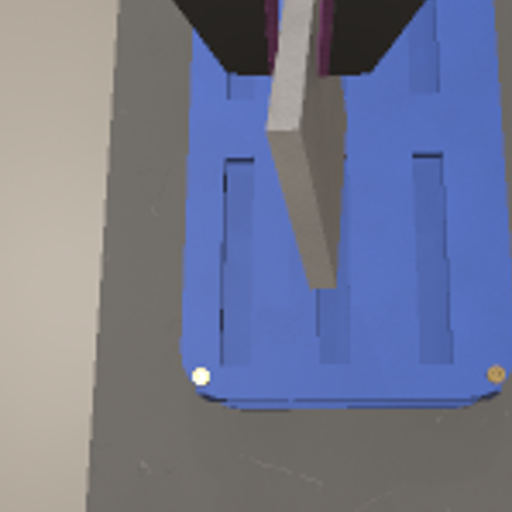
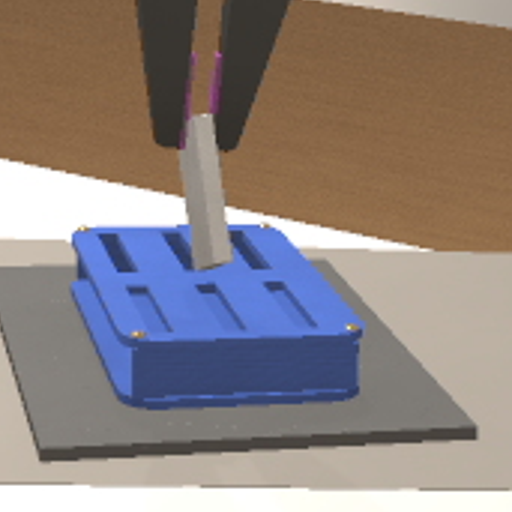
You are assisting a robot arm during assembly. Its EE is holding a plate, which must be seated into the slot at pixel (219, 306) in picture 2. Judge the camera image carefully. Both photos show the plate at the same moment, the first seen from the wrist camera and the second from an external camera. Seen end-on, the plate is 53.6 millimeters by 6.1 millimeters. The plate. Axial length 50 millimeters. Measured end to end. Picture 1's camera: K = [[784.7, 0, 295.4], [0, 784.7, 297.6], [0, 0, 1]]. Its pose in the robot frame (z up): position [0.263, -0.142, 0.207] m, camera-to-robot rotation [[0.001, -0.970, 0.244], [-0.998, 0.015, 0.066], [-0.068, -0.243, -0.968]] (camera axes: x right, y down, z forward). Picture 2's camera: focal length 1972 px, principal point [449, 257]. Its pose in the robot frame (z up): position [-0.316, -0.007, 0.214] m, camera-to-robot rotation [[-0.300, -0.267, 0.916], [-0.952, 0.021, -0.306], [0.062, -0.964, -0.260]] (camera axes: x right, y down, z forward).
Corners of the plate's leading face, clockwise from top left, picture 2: [194, 271], [214, 264], [232, 261], [211, 269]
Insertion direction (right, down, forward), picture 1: [0.07, 0.24, 0.97]
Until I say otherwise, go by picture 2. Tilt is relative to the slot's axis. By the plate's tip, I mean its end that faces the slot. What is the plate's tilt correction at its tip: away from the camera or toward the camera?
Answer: The tip needs 18° away from the camera.
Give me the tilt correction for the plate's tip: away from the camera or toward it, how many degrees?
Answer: Away from the camera, 18°
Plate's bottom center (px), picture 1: [329, 197]
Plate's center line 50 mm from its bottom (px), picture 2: [193, 124]
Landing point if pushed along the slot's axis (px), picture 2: [211, 296]
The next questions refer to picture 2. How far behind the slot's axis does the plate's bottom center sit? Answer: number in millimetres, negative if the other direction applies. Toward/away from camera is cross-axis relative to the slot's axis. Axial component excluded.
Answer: 11.3
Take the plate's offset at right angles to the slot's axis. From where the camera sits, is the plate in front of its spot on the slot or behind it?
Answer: behind
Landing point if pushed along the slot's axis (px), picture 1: [330, 213]
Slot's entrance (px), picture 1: [333, 256]
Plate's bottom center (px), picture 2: [212, 266]
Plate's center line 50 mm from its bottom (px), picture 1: [295, 27]
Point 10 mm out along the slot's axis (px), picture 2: [220, 278]
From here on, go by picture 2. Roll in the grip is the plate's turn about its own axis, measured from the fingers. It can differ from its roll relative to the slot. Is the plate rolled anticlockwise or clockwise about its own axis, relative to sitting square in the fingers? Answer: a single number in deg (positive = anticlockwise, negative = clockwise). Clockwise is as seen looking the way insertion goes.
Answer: -5
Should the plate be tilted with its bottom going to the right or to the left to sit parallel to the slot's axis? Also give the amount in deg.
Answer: Left, 10°
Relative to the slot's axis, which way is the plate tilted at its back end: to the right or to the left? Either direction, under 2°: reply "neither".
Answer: Left
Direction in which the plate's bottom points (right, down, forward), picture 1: [0.17, 0.54, 0.82]
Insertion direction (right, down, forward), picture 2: [-0.06, 0.96, 0.26]
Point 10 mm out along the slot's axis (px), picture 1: [332, 244]
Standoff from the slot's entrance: 10.8 mm
